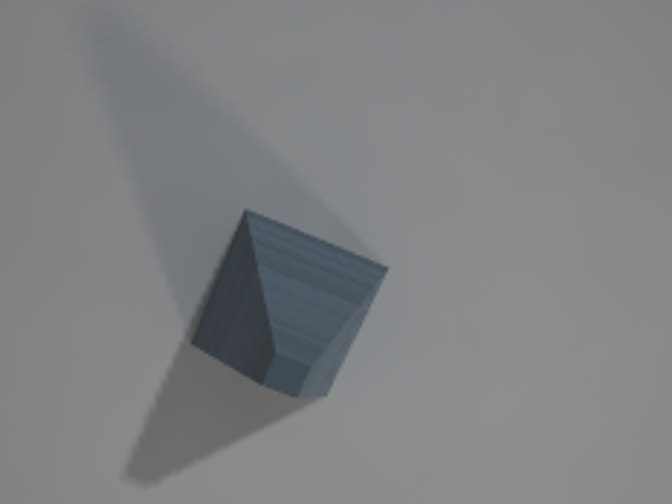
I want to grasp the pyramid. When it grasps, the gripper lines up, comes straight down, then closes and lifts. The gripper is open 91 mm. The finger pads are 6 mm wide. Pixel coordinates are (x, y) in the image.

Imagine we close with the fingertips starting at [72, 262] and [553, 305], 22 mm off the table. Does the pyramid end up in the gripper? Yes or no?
No
